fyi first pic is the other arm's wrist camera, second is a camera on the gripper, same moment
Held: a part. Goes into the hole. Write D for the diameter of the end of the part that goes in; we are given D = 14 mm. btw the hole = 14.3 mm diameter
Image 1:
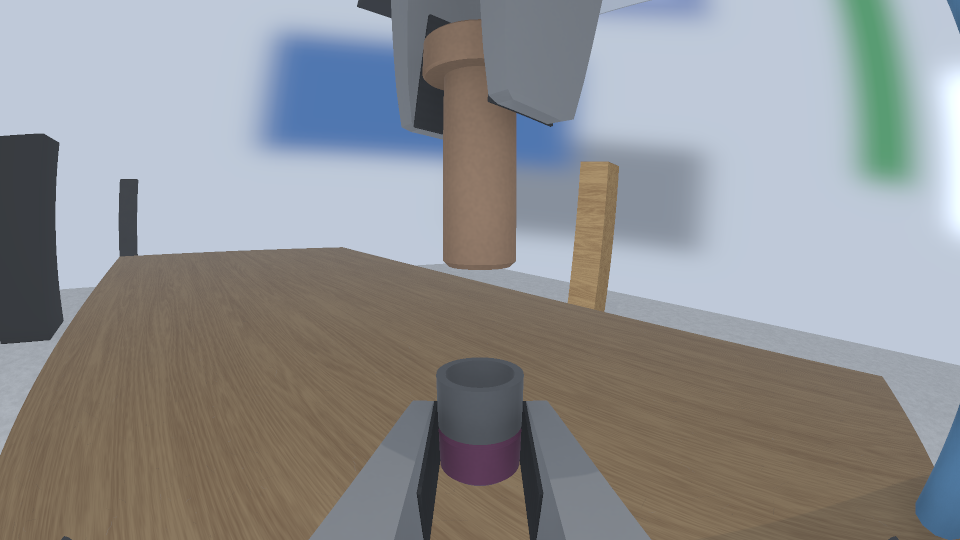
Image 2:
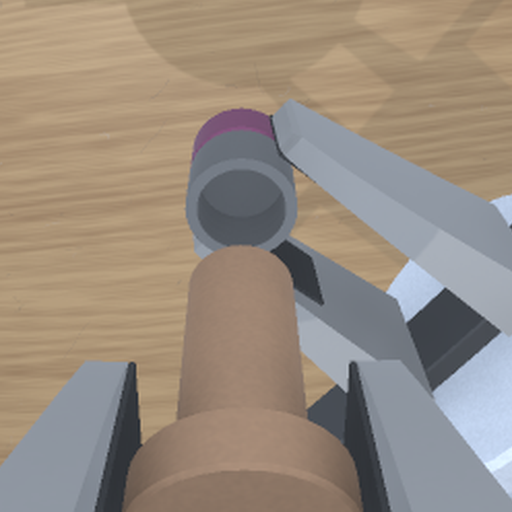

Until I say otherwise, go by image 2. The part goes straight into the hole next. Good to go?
Yes. It's lined up and straight, so push it straight in.

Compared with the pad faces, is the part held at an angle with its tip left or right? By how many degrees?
0 degrees
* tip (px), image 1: (479,265)
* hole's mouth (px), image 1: (479,372)
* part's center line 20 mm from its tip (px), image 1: (479,161)
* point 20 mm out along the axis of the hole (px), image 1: (479,276)
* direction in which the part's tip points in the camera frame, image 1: [0.00, 0.99, 0.15]
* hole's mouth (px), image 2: (241,209)
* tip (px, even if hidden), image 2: (241,285)
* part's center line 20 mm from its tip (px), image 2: (241,379)
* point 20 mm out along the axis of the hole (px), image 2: (241,276)
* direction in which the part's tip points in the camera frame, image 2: [0.02, -0.35, 0.94]
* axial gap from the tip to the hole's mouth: 22 mm
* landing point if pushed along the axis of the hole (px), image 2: (240,210)
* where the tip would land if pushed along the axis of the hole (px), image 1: (479,372)
